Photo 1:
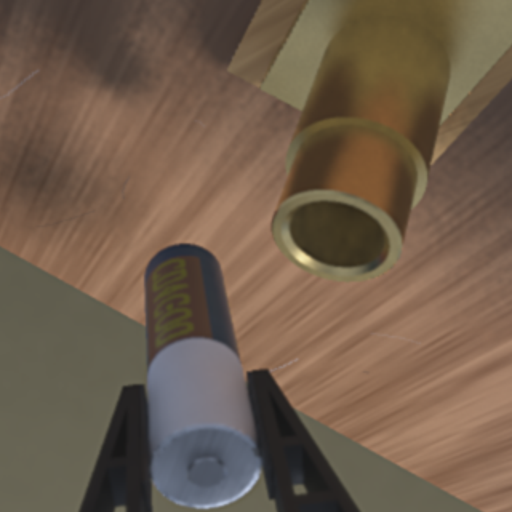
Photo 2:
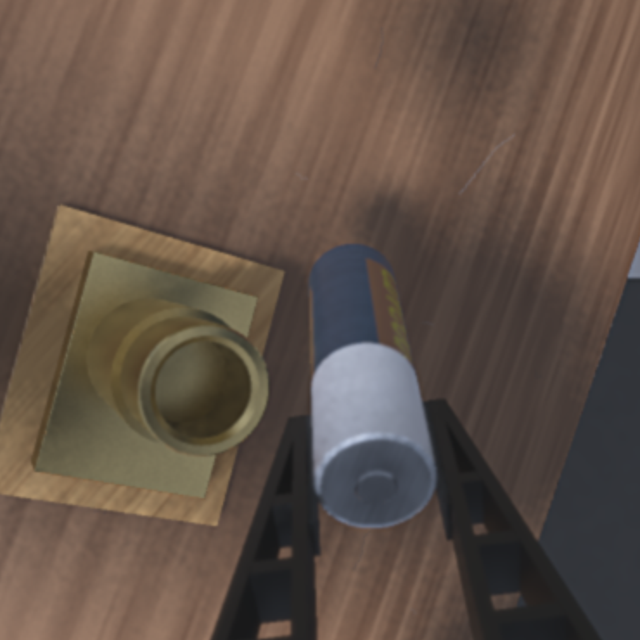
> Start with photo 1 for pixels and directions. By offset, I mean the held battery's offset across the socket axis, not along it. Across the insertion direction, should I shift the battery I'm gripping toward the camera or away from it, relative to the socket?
I should shift it toward the camera.
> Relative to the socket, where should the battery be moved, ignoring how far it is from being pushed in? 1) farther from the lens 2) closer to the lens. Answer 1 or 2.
2
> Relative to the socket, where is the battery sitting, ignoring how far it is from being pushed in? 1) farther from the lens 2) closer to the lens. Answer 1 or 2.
1
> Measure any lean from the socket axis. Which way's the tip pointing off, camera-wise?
Away from the camera.
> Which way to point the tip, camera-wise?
Toward the camera.
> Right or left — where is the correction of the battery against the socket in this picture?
Right
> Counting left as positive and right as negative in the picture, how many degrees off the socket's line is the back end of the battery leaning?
-16°
